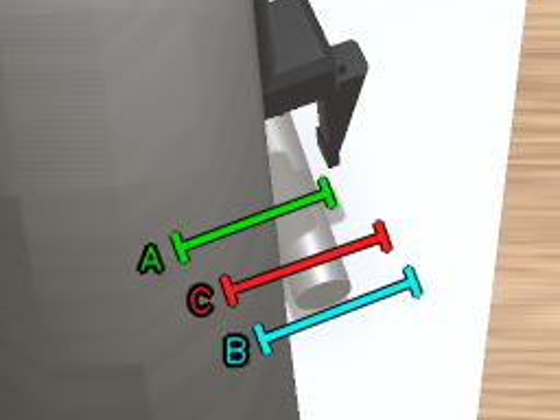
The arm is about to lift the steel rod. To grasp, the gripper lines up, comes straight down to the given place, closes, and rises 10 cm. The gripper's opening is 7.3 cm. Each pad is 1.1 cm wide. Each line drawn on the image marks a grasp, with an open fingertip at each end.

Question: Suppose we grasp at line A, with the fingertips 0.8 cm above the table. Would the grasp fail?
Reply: No
